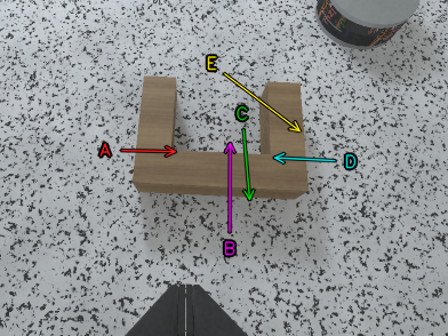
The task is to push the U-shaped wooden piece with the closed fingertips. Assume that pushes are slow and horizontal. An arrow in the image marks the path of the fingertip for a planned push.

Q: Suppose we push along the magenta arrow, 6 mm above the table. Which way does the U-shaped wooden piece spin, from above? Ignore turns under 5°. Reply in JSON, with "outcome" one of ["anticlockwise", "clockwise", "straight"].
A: {"outcome": "anticlockwise"}
